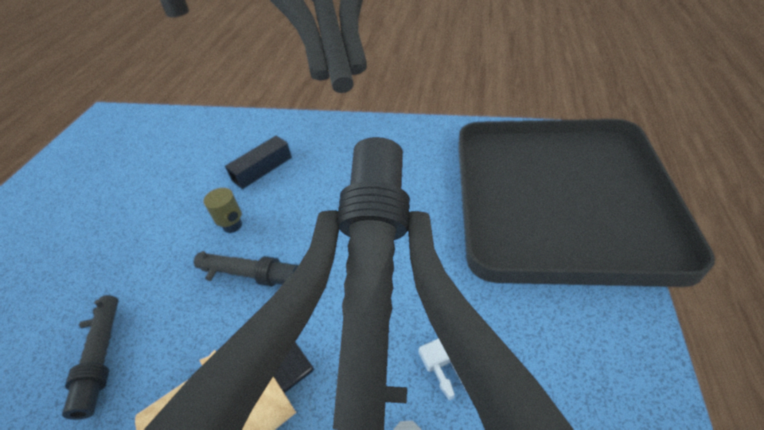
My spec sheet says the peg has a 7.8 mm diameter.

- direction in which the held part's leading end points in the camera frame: [0.06, -0.90, 0.43]
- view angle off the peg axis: 46.2 degrees
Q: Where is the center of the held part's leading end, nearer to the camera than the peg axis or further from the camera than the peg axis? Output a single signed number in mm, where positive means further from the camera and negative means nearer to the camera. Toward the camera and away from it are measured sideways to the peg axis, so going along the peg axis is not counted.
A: 1.7
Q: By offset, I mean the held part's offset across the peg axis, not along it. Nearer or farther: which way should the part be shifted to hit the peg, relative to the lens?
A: Nearer
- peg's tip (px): (343, 85)
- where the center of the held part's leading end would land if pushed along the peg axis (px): (360, 84)
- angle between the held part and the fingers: 31.0 degrees
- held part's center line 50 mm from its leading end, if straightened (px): (417, 298)
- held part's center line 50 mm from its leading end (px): (367, 303)
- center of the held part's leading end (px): (378, 151)
